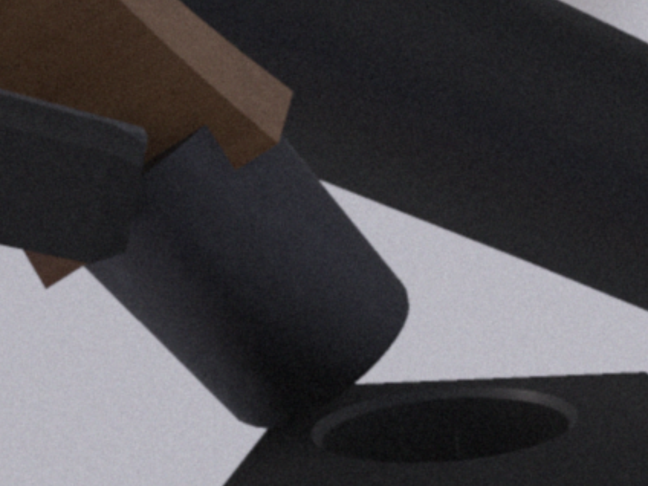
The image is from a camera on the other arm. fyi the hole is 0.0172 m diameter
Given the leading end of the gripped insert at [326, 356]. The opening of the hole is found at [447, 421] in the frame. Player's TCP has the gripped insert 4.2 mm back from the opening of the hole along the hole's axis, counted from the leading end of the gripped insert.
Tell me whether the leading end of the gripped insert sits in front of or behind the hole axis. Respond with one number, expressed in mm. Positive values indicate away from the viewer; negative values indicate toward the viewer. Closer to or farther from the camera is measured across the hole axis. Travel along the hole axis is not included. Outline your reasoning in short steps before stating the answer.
Tip at [326, 356], hole at [447, 421]
Gap along the axis ≈ 4.2 mm
Pushed straight in, it lands at [333, 412]
Its miss has a component of 19.0 px away from the viewer
Scale that way ≈ 3.79 px/mm
Offset = 19.0 / 3.79 = 5.0 mm
Final answer: 5.0
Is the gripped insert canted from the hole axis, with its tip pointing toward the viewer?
no
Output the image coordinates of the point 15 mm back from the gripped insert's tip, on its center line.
[175, 188]
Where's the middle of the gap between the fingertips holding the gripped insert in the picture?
[141, 149]
